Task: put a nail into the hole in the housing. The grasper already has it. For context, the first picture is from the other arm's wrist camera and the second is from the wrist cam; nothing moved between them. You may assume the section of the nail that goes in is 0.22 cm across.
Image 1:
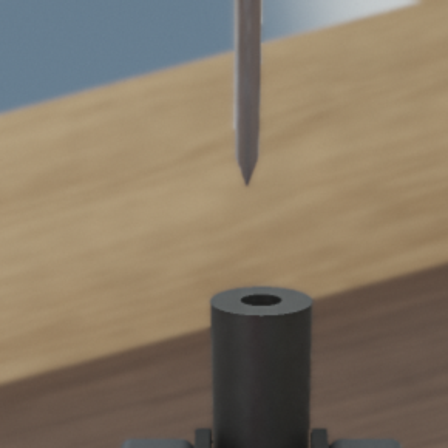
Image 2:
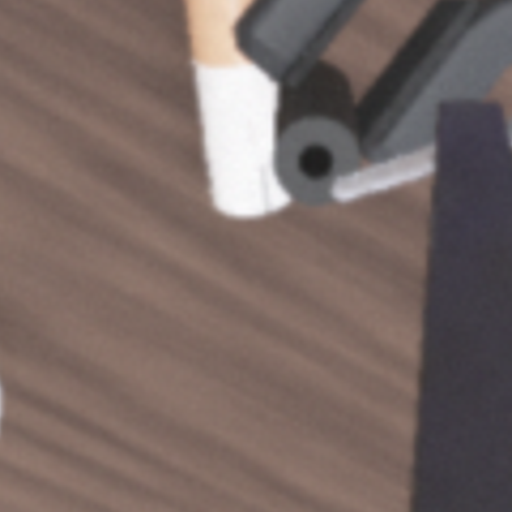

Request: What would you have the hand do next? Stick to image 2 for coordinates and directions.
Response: Swing the nail's back end 18° left and 22° away from the camera, pivoting on its leading end. Shift the nail 2 mm left. Then guide it straight in.
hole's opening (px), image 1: (261, 300)
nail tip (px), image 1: (246, 185)
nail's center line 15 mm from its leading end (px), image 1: (248, 27)
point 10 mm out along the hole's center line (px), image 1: (261, 191)
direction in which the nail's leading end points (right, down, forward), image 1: [-0.02, 0.59, 0.81]
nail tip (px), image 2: (332, 192)
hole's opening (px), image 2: (315, 161)
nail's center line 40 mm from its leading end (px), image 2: (480, 142)
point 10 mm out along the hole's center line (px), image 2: (316, 189)
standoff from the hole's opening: 11 mm
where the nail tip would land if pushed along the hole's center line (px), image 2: (331, 162)
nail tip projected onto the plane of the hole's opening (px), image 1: (247, 303)
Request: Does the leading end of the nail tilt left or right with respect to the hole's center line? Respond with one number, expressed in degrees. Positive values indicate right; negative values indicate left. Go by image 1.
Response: -1
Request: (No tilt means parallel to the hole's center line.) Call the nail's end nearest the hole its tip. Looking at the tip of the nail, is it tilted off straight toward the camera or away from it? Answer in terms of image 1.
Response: Away
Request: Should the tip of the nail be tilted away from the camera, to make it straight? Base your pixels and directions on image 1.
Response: No
